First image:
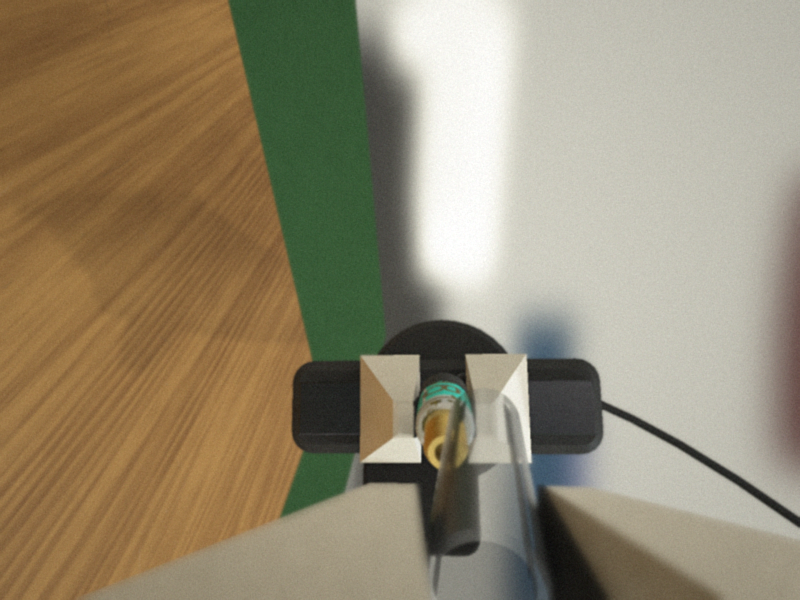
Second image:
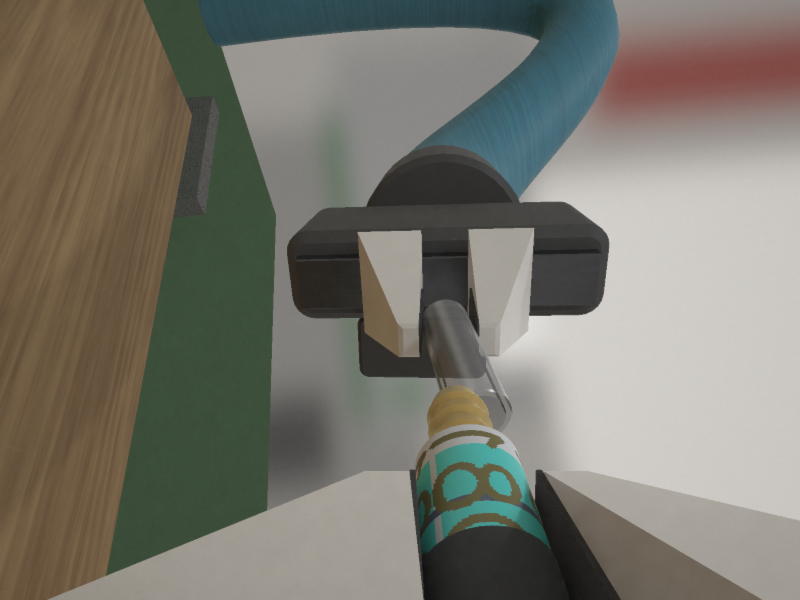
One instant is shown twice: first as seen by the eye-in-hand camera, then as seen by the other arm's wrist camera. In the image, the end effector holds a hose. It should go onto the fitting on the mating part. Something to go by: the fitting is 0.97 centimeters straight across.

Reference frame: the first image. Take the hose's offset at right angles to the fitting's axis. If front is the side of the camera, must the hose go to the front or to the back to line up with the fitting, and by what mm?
To the back, 11 mm.
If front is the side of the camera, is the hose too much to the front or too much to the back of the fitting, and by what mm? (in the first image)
Too much to the front, 11 mm.
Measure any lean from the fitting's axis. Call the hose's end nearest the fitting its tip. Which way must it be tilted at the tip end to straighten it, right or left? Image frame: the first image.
left
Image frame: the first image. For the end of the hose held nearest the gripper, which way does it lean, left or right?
left
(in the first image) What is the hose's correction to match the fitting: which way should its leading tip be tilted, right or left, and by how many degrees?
Left, 5 degrees
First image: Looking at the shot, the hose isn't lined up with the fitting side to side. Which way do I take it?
Left
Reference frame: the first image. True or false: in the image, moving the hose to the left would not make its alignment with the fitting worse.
True
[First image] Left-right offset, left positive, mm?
-8 mm
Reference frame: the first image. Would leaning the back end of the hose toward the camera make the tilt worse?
No
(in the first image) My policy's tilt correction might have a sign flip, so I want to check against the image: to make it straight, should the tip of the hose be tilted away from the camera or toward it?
The tip should be tilted away from the camera.
